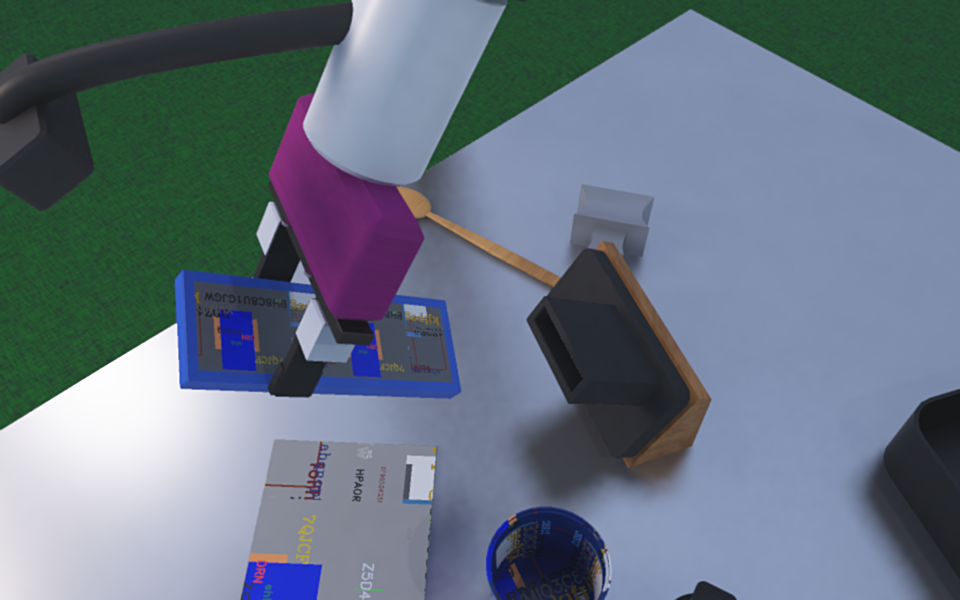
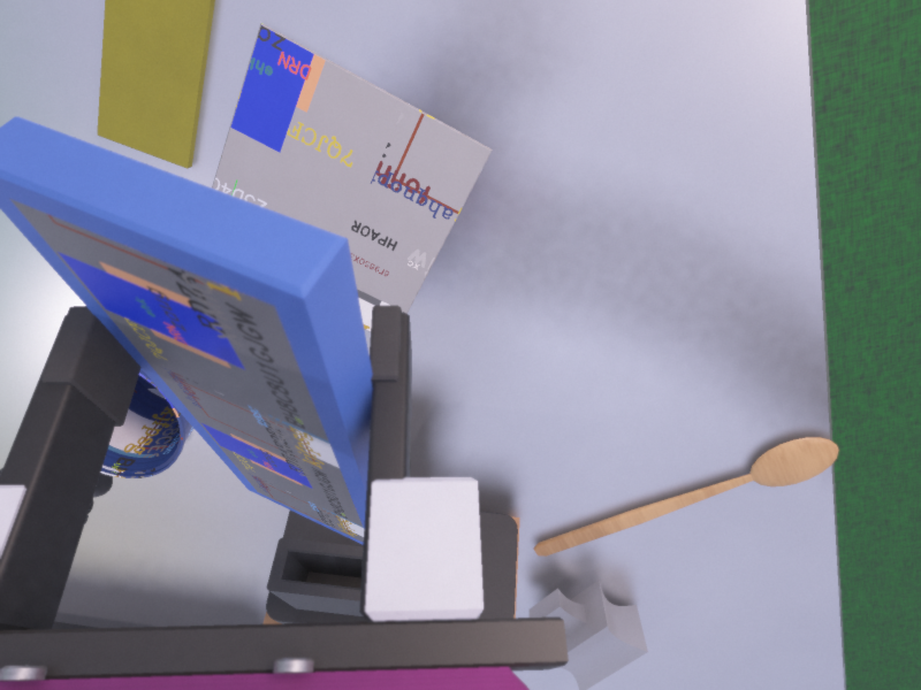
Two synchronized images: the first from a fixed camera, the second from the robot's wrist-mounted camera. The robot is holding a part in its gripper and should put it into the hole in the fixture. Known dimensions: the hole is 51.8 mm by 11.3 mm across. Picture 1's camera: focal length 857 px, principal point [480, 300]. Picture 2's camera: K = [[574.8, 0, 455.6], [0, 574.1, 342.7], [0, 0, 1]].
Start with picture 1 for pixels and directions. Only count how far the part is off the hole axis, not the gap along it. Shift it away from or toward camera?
Toward

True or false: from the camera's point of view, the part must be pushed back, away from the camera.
False

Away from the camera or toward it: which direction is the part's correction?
Toward the camera.

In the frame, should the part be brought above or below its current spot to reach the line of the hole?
Above

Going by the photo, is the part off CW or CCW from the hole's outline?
It's off 18° CW.

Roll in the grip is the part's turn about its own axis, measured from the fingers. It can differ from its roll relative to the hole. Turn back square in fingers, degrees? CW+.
-25°

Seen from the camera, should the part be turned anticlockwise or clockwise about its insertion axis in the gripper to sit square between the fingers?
Anticlockwise
